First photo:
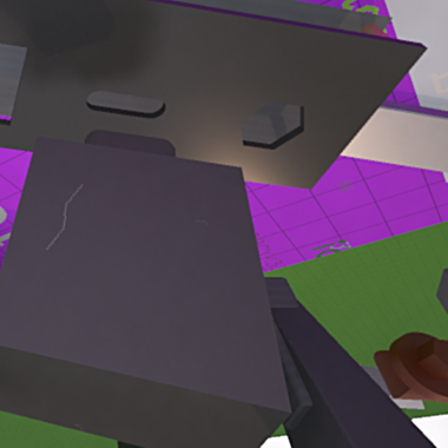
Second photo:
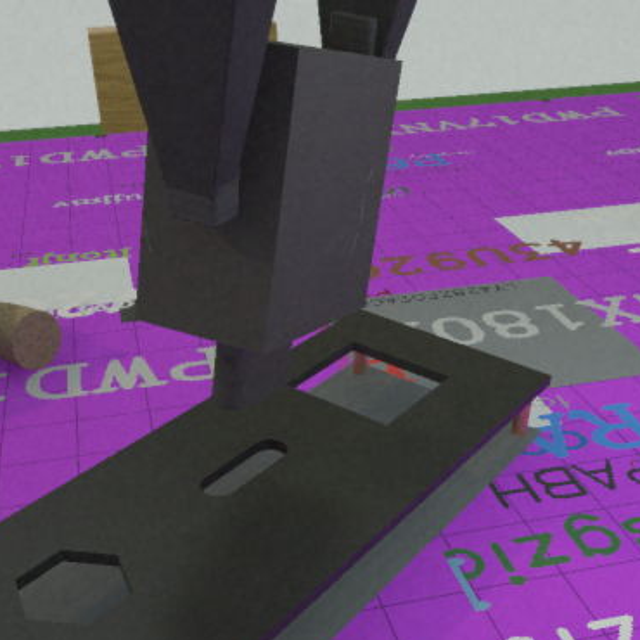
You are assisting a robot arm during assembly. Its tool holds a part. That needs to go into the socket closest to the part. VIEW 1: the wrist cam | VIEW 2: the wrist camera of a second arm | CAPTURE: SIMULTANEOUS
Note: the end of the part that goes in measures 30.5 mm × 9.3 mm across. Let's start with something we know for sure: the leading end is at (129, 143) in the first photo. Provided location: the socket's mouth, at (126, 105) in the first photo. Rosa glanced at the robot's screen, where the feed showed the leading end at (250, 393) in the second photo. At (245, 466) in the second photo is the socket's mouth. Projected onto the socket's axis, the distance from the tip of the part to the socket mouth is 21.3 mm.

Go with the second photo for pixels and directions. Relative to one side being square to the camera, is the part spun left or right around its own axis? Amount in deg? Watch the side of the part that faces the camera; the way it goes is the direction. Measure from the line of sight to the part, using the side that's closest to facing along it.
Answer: left, 26 degrees
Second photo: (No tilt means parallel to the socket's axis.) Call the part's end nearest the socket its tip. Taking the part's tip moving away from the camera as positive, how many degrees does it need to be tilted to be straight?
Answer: 11°
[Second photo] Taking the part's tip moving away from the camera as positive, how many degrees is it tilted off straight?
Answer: -11°
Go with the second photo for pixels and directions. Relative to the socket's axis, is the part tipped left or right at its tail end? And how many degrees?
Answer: right, 6 degrees
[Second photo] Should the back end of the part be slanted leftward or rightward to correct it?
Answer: It should be slanted leftward.
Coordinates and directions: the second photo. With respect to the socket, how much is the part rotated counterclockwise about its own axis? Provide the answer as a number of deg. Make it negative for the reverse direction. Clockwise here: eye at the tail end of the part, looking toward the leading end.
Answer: 10
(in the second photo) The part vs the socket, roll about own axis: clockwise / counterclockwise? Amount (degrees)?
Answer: counterclockwise, 10 degrees
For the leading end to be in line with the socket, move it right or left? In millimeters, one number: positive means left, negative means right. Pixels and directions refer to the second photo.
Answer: 1.3
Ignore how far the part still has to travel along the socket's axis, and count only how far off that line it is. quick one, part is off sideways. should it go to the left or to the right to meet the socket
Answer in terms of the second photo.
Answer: to the left
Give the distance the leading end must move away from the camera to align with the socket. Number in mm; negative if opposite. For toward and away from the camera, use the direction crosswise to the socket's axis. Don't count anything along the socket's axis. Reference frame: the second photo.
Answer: -2.2
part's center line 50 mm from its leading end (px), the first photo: (123, 271)
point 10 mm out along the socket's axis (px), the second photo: (245, 434)
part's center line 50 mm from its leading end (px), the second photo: (272, 195)
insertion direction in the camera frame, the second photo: [-0.05, 0.84, 0.55]
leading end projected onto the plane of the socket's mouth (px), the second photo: (250, 461)
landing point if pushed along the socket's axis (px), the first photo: (119, 104)
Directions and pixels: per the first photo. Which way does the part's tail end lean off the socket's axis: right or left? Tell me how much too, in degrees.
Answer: left, 12 degrees
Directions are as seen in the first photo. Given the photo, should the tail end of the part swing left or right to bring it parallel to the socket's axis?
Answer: right
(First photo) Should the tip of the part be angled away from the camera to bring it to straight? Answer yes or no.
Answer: no
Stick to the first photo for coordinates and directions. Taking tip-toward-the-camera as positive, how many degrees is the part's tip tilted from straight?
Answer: -4 degrees
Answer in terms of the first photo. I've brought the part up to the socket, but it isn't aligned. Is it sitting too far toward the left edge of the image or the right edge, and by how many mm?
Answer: The left edge, 2.4 mm
